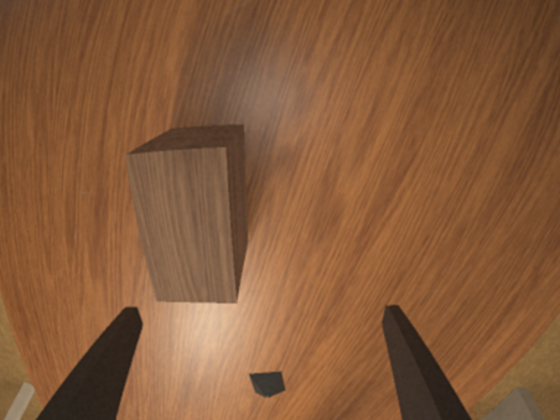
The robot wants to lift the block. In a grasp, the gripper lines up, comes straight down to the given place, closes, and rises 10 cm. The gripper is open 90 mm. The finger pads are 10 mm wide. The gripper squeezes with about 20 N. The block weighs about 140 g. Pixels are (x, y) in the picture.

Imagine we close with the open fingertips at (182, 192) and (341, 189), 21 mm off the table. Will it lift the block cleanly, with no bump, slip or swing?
No
